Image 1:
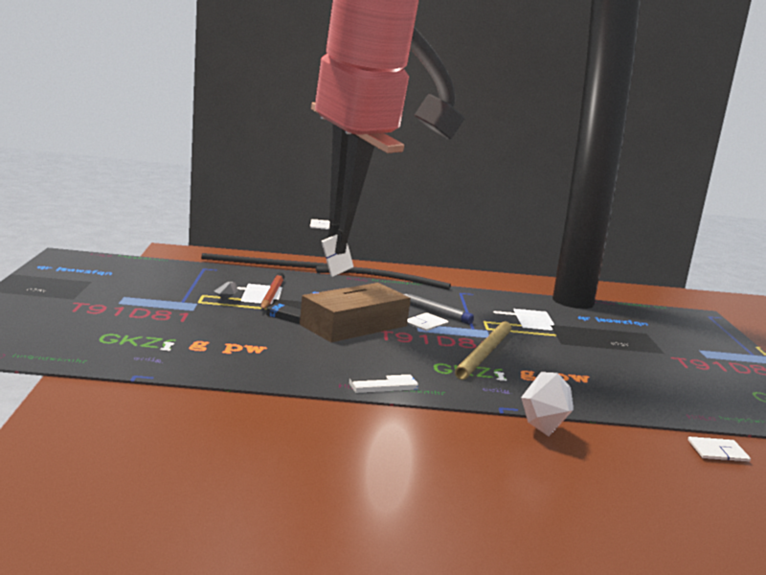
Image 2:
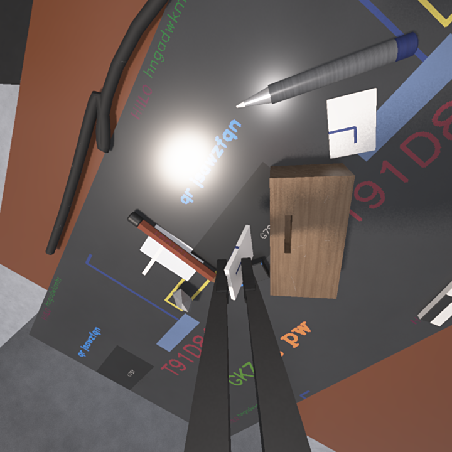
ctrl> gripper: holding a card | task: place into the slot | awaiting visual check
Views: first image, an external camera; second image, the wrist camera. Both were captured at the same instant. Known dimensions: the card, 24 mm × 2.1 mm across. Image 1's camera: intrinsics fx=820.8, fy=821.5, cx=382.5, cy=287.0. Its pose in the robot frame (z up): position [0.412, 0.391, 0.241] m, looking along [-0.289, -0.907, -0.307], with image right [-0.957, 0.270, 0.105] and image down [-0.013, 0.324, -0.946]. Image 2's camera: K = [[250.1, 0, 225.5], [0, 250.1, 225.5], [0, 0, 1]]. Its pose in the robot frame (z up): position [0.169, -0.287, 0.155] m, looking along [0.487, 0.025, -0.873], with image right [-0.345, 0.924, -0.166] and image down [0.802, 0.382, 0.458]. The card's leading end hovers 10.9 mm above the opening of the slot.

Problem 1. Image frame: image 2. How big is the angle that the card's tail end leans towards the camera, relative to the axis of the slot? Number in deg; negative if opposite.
-15

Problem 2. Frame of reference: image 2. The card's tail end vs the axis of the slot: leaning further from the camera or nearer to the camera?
Further

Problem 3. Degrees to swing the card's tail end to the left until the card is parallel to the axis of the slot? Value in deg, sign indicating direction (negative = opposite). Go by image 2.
-13

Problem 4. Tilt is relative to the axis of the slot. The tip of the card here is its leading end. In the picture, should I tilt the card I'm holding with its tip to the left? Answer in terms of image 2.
Yes

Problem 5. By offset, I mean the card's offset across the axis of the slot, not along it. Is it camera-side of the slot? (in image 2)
Yes.
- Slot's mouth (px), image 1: (355, 291)
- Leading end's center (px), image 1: (342, 271)
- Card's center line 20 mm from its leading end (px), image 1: (336, 249)
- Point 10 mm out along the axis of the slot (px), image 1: (356, 280)
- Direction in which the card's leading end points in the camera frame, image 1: [0.24, 0.93, 0.28]
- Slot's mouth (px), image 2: (288, 234)
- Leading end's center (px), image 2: (249, 240)
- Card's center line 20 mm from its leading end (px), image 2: (238, 267)
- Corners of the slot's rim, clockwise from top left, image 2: (285, 215), (292, 215), (290, 253), (284, 253)
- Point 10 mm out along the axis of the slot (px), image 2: (289, 243)
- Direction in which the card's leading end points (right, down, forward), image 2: [0.37, -0.65, 0.67]
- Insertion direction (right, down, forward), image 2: [0.17, -0.46, 0.87]
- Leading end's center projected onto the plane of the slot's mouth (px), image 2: (251, 231)
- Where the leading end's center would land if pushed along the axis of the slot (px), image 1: (341, 283)

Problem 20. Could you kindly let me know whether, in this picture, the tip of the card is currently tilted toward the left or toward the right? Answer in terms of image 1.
The tip is tilted toward the right.

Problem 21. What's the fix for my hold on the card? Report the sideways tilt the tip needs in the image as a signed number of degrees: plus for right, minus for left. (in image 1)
-20°
